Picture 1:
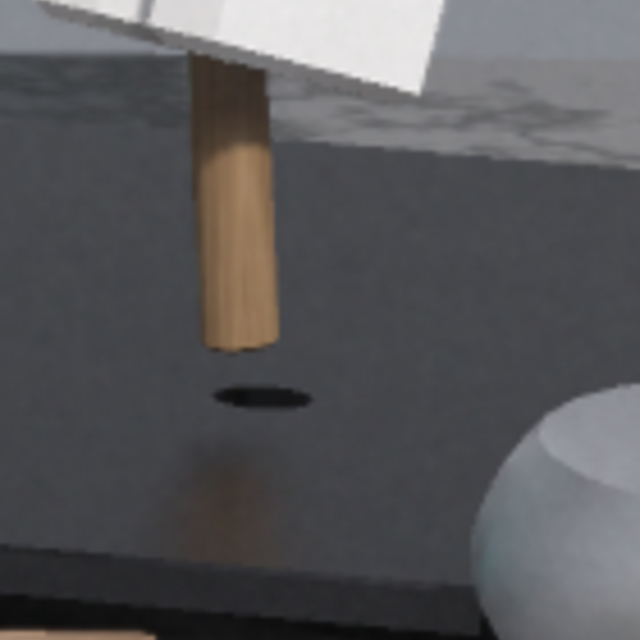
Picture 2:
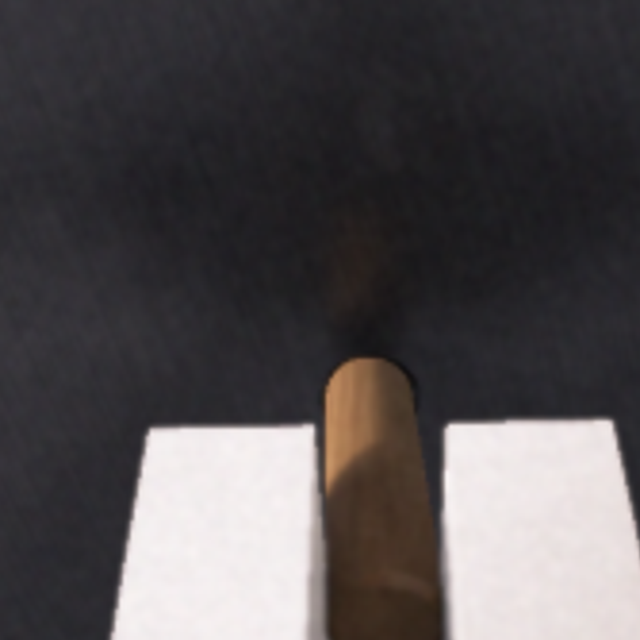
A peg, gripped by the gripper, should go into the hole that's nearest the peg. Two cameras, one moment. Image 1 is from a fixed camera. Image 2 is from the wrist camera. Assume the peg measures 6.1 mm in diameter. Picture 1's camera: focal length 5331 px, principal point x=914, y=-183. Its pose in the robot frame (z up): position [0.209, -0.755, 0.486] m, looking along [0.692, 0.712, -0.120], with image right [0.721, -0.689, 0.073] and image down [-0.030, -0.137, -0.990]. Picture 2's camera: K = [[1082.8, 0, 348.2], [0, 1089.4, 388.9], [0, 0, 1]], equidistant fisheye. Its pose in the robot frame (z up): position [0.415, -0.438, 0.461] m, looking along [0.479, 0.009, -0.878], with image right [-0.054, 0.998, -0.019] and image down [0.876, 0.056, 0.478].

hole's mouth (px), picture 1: x=263, y=397
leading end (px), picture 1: x=239, y=344
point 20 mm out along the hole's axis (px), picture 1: x=278, y=142
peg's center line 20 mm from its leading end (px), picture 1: x=228, y=88
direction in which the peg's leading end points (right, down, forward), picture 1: [0.02, 0.98, 0.17]
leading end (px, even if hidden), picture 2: x=368, y=394
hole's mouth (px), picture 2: x=370, y=398
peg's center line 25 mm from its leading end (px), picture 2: x=383, y=587
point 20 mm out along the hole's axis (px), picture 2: x=369, y=559
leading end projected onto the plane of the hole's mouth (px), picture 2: x=368, y=365
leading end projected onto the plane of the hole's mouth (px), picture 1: x=236, y=402
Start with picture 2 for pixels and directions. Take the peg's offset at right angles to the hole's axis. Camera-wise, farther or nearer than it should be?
Nearer
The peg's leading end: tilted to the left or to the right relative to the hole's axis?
left
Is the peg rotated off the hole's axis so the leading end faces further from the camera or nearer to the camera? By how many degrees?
further, 5.9°
